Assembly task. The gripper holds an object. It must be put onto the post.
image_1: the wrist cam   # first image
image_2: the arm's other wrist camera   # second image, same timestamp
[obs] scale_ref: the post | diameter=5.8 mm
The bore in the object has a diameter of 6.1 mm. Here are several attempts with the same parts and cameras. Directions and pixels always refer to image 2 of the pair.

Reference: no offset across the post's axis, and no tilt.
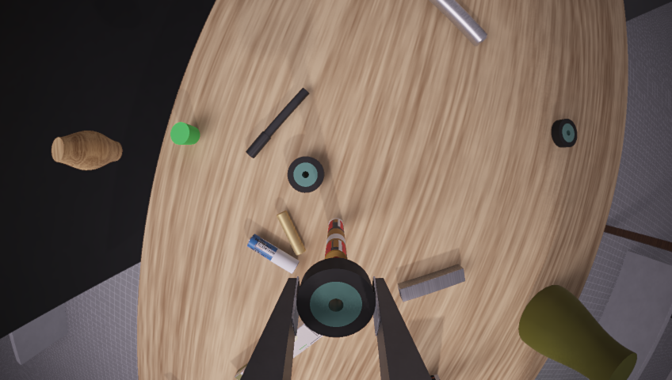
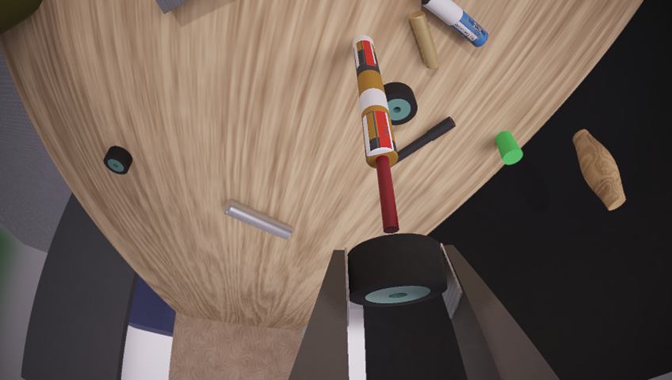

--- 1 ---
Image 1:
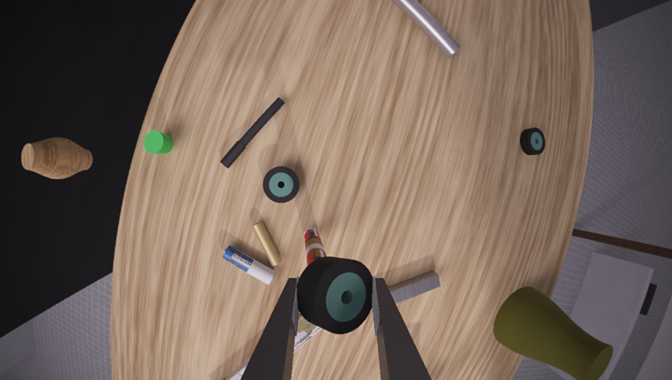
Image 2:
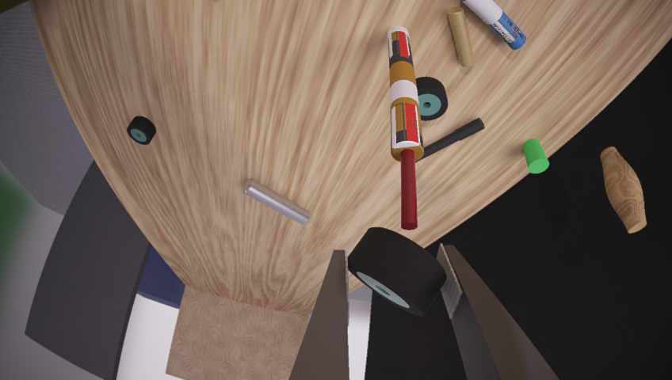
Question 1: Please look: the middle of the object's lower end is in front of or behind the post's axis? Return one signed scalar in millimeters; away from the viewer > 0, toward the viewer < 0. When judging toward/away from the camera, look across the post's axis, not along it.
3.8

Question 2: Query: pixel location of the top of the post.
(409, 226)

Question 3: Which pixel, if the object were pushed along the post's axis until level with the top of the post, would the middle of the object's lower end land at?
(407, 231)

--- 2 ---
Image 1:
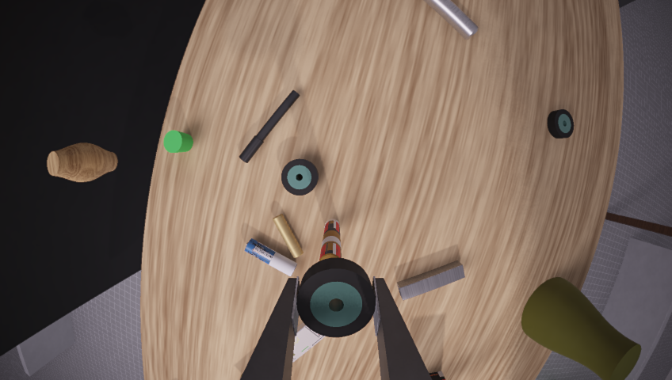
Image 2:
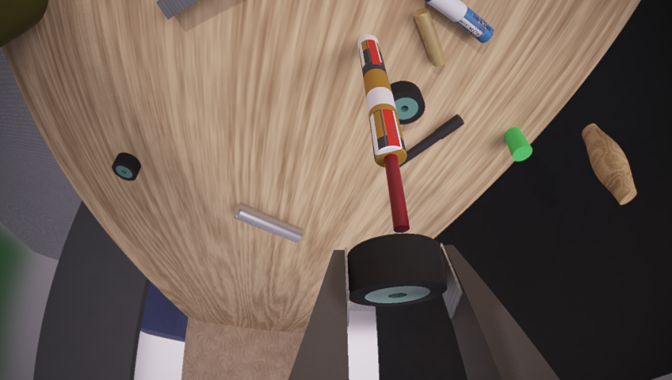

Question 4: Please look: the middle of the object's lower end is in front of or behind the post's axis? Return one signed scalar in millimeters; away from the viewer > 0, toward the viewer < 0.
1.6

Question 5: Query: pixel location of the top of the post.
(401, 229)

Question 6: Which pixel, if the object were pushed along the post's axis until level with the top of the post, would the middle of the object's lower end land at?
(391, 232)
